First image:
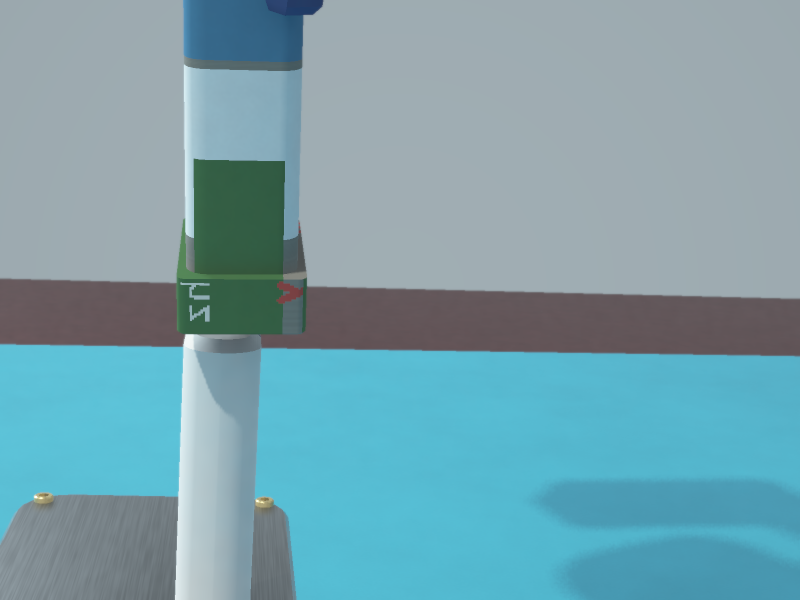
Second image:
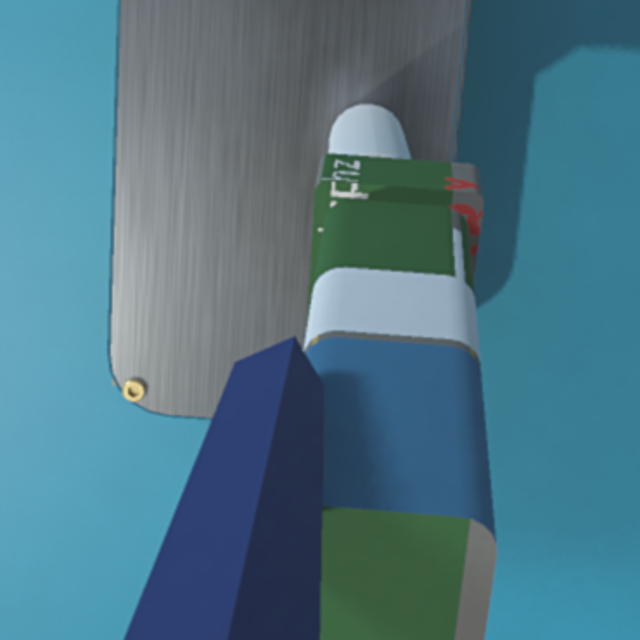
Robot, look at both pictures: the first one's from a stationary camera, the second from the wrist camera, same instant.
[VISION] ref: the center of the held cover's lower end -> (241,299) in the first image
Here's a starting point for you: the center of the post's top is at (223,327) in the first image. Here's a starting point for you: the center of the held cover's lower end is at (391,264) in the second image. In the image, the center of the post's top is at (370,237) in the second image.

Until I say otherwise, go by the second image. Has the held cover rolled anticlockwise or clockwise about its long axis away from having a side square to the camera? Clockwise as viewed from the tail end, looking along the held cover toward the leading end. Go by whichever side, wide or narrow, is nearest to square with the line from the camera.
clockwise
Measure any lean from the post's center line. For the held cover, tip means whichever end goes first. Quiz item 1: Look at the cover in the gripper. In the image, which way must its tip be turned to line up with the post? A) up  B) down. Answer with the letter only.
B
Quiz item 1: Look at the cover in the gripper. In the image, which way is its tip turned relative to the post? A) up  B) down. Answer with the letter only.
A
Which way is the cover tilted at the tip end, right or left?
Right
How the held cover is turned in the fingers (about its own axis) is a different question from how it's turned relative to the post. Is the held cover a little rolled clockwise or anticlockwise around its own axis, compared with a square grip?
clockwise
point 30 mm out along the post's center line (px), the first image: (230,158)
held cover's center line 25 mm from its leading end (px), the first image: (242,161)
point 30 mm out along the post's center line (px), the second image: (375,296)
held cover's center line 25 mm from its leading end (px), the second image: (387,357)
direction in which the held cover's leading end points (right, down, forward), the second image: [0.04, -0.46, 0.89]
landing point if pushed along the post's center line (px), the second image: (389,254)
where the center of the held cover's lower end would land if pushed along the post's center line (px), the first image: (240,330)
